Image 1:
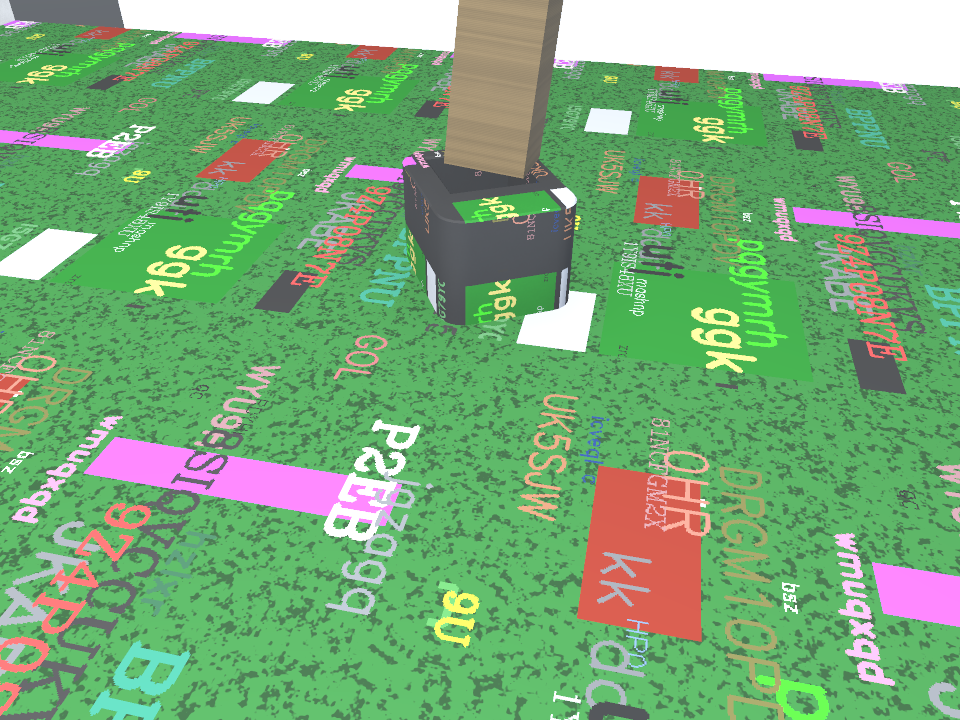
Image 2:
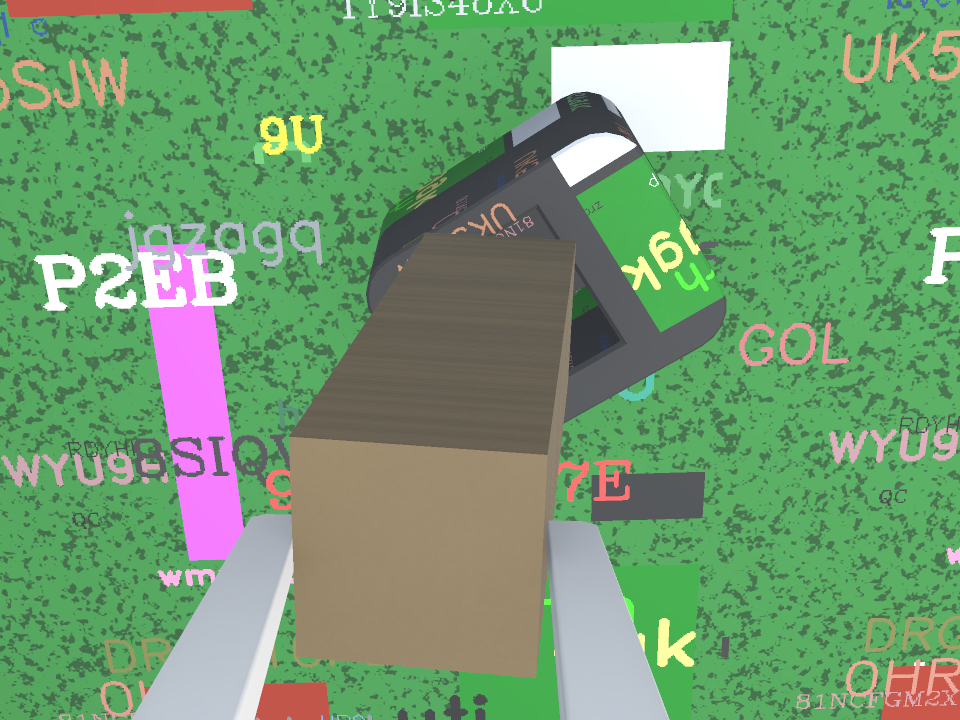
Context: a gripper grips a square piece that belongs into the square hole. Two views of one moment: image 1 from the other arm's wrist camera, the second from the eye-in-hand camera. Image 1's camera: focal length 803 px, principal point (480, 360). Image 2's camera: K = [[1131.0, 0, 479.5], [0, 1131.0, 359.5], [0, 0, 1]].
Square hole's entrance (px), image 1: (482, 169)
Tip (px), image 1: (493, 160)
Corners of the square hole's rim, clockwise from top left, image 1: (426, 157), (508, 147), (540, 181), (452, 192)
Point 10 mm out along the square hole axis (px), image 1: (482, 146)
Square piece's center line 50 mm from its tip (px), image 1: (508, 34)
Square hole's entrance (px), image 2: (508, 319)
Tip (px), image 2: (498, 308)
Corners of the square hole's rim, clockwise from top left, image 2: (394, 296), (536, 209), (621, 342), (483, 421)
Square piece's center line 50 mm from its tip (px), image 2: (472, 387)
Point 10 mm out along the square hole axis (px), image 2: (510, 336)
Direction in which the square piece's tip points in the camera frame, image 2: [0.11, -0.34, 0.94]
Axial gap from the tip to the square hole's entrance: 3.4 mm
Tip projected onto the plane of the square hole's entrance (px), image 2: (498, 302)
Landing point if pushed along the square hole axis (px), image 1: (493, 167)

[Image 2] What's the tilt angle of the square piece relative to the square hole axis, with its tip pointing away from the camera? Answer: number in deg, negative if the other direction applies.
5

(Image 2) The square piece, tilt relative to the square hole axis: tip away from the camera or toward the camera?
Away

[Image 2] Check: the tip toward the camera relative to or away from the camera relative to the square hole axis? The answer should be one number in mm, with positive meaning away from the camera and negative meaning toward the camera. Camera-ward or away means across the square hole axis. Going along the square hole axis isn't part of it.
-4.3

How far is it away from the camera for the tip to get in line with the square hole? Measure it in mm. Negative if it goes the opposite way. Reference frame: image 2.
4.3

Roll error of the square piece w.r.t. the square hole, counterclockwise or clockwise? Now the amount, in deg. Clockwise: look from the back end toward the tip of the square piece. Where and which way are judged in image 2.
Clockwise, 34°

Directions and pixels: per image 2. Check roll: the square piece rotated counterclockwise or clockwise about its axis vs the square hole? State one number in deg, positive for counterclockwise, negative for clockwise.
-34

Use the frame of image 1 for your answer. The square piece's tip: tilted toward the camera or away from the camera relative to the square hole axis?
Toward

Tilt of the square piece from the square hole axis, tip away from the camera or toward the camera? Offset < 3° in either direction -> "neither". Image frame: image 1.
Toward
